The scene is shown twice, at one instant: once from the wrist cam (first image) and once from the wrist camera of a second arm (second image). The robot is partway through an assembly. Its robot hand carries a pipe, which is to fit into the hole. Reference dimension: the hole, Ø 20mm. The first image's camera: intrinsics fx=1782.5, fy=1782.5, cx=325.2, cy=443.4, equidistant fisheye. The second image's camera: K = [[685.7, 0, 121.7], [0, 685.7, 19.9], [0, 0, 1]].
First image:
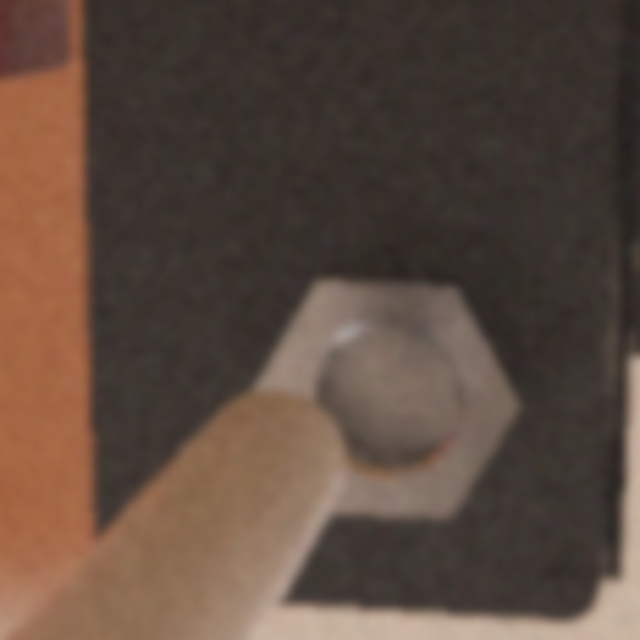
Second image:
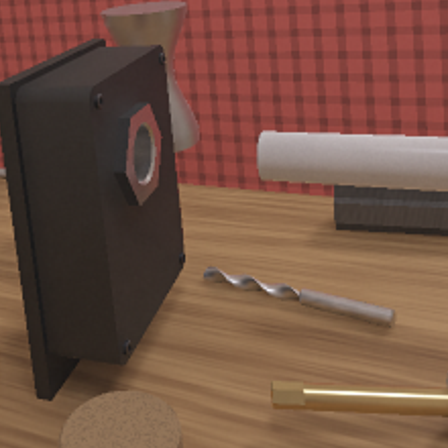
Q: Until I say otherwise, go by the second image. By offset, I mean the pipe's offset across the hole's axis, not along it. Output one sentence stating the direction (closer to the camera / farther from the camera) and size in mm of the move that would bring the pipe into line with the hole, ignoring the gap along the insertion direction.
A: Move it 6.1 mm closer to the camera.
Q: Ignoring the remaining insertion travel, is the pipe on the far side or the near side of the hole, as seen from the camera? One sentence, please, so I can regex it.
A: It is on the far side.
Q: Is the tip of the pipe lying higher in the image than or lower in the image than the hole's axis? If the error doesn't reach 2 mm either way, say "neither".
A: neither
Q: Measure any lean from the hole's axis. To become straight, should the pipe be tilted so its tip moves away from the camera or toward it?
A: It should be tilted so its tip moves toward the camera.
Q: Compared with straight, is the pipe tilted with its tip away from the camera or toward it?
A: It's tilted with its tip away from the camera.
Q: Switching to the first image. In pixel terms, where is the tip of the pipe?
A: (274, 460)
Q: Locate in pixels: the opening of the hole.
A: (384, 401)
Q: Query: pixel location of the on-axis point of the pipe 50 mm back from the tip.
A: (173, 598)
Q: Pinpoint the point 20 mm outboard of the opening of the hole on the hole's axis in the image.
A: (358, 434)
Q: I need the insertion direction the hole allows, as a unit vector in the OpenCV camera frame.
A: [0.19, -0.23, 0.95]
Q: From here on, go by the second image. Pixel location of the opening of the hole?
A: (144, 153)
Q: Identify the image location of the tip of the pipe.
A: (263, 155)
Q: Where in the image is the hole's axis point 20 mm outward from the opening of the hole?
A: (198, 155)
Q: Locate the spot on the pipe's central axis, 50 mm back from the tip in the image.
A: (421, 163)
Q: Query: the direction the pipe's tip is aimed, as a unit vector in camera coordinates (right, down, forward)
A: [-0.90, 0.04, 0.43]
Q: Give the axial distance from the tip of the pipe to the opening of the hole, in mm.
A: 41.5 mm
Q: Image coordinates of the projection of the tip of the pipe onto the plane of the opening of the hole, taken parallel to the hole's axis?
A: (150, 152)
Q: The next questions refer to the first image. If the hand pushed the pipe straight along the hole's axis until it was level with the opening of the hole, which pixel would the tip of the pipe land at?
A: (341, 387)
